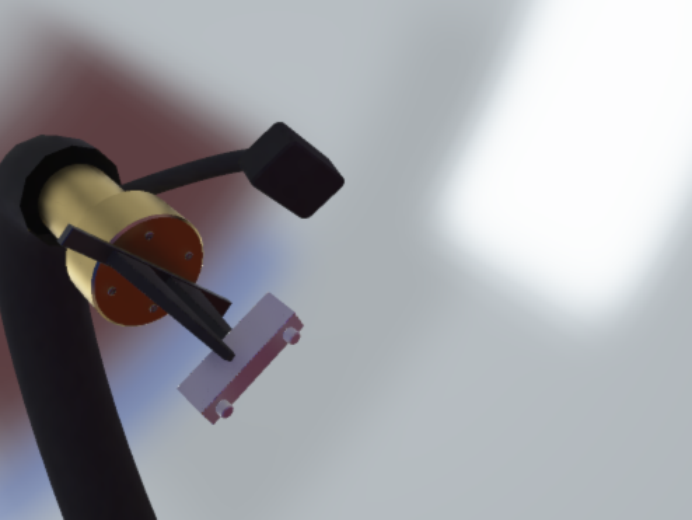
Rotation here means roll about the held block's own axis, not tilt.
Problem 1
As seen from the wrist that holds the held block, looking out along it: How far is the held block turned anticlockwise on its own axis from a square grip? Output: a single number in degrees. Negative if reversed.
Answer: 17
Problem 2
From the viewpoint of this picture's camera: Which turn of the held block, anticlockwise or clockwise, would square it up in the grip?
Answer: anticlockwise
